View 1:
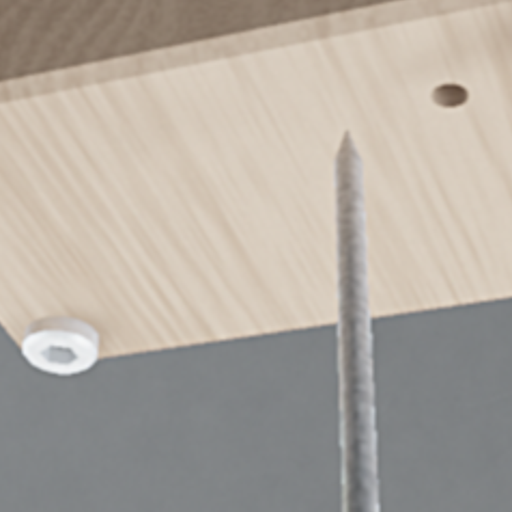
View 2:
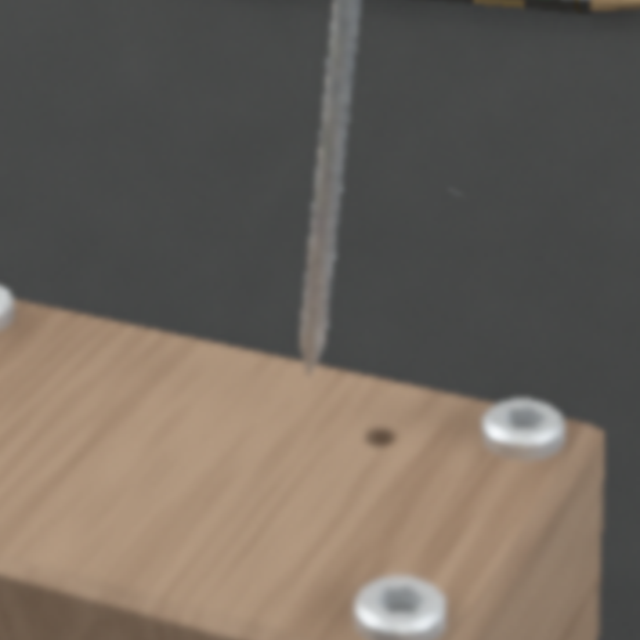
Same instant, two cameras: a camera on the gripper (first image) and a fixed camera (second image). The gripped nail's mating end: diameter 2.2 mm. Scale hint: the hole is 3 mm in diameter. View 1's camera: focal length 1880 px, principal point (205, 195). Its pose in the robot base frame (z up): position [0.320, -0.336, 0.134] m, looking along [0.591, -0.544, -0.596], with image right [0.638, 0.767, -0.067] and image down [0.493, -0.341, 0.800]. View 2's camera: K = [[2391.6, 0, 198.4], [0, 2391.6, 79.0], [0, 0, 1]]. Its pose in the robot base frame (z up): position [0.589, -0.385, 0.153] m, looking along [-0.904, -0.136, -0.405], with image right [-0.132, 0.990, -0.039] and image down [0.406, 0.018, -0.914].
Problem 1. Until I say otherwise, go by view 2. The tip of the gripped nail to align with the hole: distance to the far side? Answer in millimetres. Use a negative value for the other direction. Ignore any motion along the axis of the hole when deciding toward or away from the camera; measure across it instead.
-5

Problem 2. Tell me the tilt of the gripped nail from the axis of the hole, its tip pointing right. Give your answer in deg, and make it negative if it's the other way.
-6

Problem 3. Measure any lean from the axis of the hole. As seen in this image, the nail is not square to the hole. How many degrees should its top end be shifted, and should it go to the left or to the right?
6 degrees, to the left

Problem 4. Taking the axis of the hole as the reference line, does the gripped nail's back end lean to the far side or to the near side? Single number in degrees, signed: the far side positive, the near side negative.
3
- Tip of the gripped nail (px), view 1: (346, 131)
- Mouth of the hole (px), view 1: (450, 95)
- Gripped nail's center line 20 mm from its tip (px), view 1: (354, 338)
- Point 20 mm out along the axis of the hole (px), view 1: (453, 316)
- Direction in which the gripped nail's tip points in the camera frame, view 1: [0.03, -0.73, 0.69]
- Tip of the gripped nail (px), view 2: (308, 375)
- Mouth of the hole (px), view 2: (379, 437)
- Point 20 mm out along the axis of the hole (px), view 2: (377, 231)
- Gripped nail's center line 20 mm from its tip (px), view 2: (330, 165)
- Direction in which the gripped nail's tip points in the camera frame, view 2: [-0.07, 0.93, 0.36]
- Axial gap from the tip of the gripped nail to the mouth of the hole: 3 mm
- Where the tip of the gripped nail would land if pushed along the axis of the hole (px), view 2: (309, 407)
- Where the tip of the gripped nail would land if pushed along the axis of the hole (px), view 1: (347, 97)
